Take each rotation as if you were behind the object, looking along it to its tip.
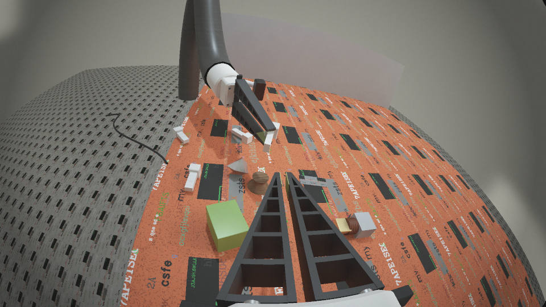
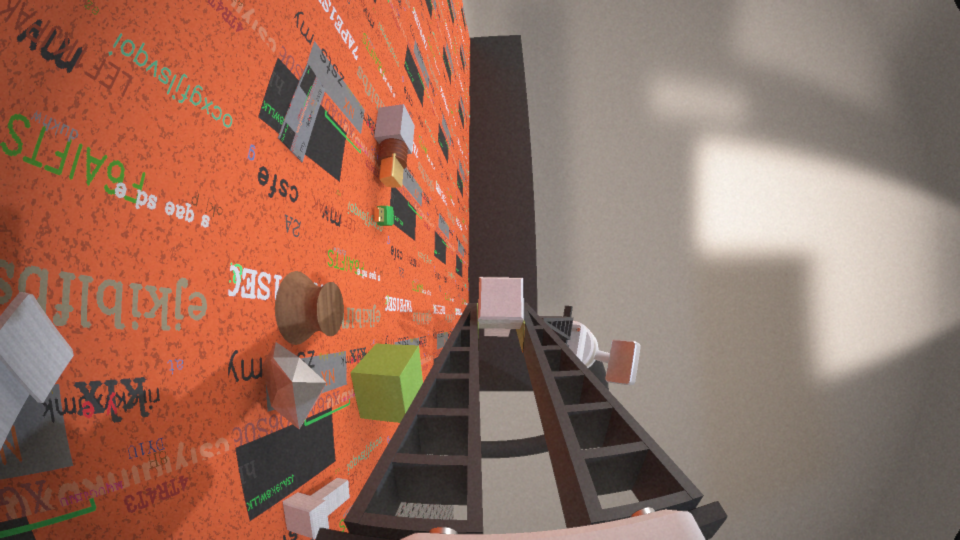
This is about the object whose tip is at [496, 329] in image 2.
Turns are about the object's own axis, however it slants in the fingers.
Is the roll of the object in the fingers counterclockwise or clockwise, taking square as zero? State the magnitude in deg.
2° clockwise
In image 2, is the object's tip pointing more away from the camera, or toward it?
Away
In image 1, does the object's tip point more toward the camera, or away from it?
Toward
